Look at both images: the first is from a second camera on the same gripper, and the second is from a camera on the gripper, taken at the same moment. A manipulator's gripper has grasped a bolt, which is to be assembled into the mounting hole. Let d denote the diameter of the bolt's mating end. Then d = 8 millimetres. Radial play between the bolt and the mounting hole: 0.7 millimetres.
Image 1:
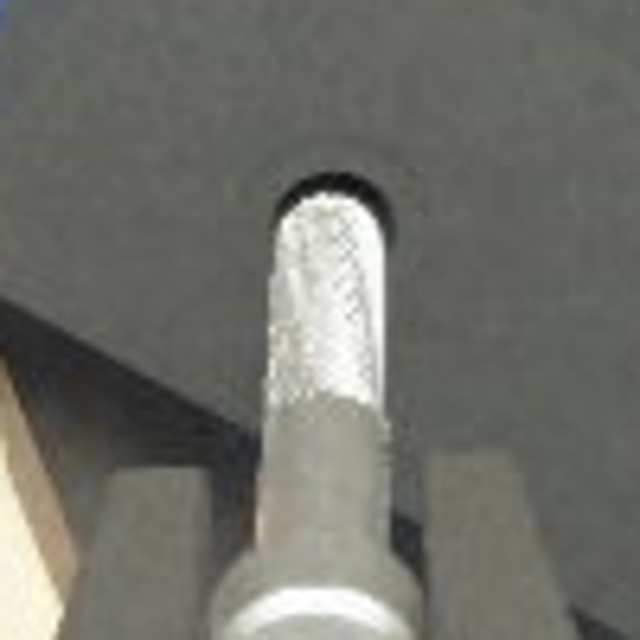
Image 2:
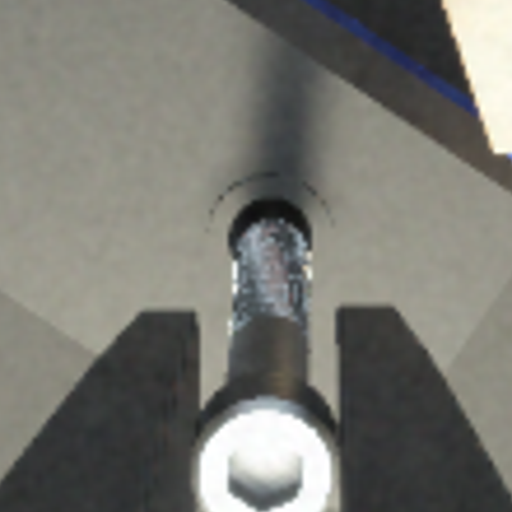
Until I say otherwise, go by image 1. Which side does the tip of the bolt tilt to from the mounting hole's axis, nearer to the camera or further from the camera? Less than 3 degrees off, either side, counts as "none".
further
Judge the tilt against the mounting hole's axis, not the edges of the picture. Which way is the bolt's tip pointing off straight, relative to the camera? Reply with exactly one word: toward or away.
away
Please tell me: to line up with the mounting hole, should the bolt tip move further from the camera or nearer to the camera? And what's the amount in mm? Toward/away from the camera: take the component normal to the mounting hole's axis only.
1 mm further
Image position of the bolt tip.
(329, 242)
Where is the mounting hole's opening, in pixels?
(334, 228)
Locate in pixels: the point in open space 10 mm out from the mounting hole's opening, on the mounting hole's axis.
(334, 304)
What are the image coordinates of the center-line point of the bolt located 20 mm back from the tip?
(325, 388)
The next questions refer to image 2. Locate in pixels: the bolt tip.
(272, 252)
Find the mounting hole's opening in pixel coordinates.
(270, 238)
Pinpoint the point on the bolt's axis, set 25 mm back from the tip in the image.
(269, 345)
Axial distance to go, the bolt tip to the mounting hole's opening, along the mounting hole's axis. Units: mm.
3 mm
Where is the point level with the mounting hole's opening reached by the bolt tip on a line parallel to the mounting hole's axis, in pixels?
(273, 244)
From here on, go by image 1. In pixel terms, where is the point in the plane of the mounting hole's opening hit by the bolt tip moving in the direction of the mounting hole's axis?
(329, 220)
